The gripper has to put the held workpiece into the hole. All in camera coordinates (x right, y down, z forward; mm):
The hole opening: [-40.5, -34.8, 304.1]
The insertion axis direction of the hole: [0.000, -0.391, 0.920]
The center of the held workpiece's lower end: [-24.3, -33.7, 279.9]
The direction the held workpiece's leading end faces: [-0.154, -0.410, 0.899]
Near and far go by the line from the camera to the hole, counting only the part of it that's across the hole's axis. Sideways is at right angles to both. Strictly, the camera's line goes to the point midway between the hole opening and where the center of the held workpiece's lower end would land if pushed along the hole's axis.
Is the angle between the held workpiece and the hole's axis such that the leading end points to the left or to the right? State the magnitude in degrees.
Left, 8.8 degrees
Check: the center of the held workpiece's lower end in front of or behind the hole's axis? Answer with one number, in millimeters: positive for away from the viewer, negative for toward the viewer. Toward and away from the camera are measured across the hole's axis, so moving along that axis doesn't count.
-14
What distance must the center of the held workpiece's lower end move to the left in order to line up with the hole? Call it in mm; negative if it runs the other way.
12
